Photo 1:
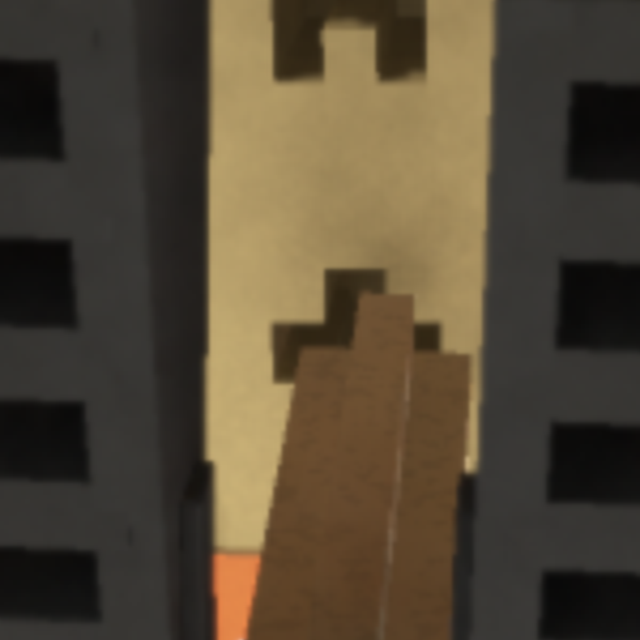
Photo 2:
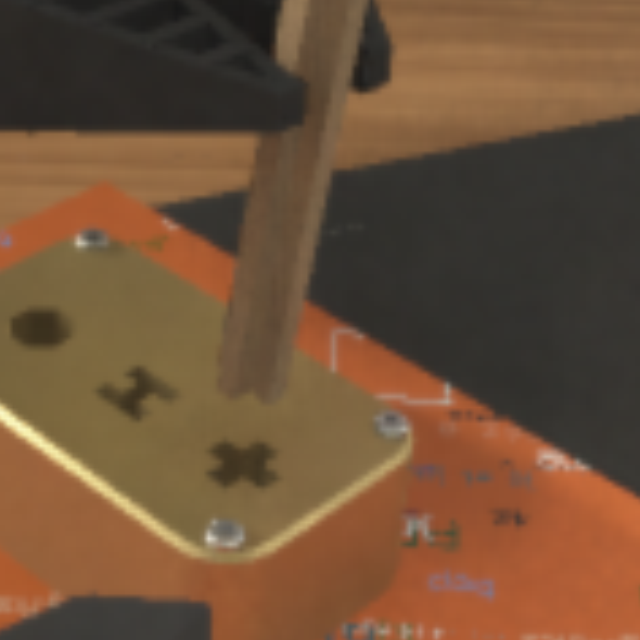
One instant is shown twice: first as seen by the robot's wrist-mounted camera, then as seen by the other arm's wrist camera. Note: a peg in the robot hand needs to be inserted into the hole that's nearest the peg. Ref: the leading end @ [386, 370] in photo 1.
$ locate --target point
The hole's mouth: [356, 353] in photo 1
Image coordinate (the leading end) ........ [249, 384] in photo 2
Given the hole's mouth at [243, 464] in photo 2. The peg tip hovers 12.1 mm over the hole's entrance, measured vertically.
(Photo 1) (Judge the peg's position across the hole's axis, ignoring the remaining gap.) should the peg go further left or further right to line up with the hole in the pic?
further left

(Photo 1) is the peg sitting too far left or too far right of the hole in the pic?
too far right

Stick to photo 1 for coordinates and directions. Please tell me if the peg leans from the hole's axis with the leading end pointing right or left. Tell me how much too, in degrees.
1 degree left

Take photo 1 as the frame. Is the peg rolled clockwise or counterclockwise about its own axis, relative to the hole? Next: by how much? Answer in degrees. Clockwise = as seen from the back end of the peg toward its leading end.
2 degrees clockwise

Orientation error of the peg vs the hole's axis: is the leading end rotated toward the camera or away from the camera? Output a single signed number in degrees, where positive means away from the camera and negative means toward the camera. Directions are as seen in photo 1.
-7

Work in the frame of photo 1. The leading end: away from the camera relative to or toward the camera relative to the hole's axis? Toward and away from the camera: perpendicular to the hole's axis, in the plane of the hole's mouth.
Toward

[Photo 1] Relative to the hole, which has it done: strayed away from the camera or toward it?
toward
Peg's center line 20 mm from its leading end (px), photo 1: [369, 510]
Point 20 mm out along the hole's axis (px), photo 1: [336, 444]
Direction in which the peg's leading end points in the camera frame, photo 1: [0.03, -0.59, 0.80]
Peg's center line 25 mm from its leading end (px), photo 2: [275, 251]
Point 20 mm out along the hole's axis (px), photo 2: [251, 355]
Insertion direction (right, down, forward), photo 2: [-0.05, 0.86, 0.51]
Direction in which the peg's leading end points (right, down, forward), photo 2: [-0.13, 0.80, 0.58]
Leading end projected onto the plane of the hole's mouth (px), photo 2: [245, 448]
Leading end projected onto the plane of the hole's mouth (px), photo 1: [396, 320]

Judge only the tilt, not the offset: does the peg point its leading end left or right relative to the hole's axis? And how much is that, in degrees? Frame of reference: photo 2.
5 degrees left
